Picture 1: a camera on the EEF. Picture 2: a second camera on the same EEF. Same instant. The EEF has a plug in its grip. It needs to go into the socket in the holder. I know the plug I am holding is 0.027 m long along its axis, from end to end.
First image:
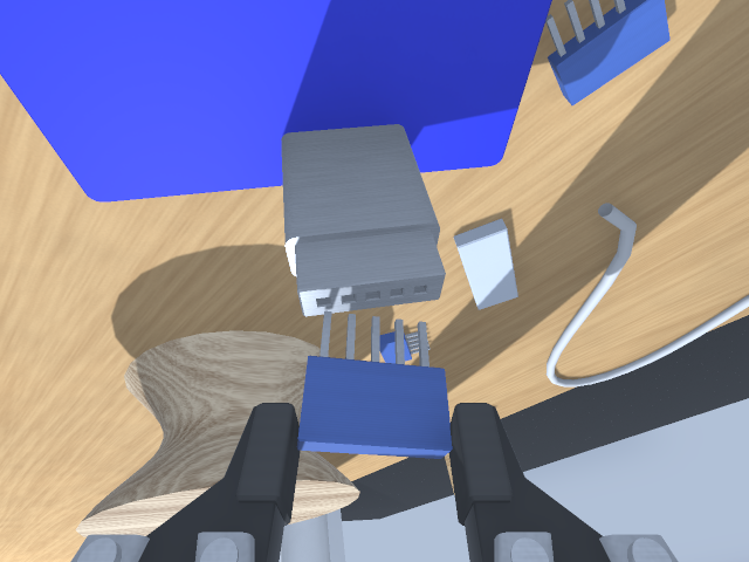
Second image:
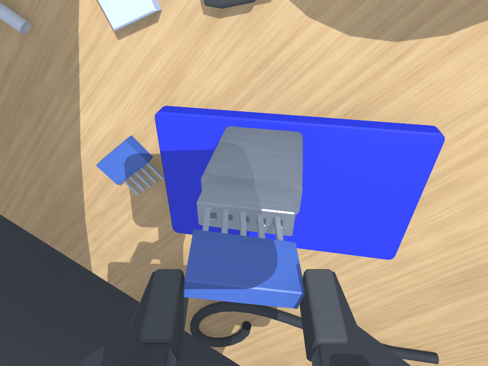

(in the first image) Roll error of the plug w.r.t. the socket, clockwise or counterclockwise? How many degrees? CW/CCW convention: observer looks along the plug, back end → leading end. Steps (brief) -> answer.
Across its leading end, its midline runs from (324, 312) to (425, 323)
Matched to the socket, that would run from (324, 317) to (426, 319)
So it's rolled about 10° clockwise
Final answer: 10° clockwise
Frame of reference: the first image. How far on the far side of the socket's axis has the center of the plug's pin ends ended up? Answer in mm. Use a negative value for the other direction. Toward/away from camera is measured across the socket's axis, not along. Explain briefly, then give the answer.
The first image: leading end at (375, 318), socket at (373, 296)
The second image: leading end at (242, 214), socket at (244, 219)
Let g be the gap along the axis, d the offset away from the first image's camera, and s the offset to the right in the first image
s ≈ -0.4 mm
In the first image it looks 4.7 mm out along the axis: 0.82 g + 0.57 d = 4.7
In the second image it looks -1.5 mm out along the axis: 0.68 g - 0.71 d + 0.2 s = -1.5
Solving: g = 2.6 mm, d = 4.5 mm
Final answer: 4.5
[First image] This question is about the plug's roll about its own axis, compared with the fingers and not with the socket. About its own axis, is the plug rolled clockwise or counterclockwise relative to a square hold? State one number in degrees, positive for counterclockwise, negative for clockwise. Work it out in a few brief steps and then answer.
Across its leading end, its midline runs from (324, 312) to (425, 323)
Square in the fingers, that would run from (324, 317) to (426, 318)
So it's rolled about 11° clockwise
Final answer: -11
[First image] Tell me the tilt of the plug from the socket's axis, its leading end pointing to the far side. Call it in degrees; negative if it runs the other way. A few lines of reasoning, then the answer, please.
If it were straight, the plug would be seen about 59° from end-on
It's seen about 58° from end-on
Its back end leans 59 - 58 = 1° to the near side, so its leading end points to the far side
Final answer: 1
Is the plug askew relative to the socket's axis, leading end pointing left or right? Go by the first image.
right
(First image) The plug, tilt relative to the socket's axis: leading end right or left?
right
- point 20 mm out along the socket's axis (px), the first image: (390, 386)
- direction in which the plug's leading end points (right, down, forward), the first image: [0.01, -0.79, 0.61]
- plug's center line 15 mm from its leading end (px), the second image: (243, 253)
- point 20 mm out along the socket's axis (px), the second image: (232, 272)
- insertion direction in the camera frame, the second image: [0.16, -0.55, 0.82]
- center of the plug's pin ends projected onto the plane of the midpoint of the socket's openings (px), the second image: (244, 208)
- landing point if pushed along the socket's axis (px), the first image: (373, 308)
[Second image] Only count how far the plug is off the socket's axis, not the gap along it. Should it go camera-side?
No.
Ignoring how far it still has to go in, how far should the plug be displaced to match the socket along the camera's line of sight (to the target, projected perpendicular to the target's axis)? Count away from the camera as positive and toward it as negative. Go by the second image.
+4.5 mm
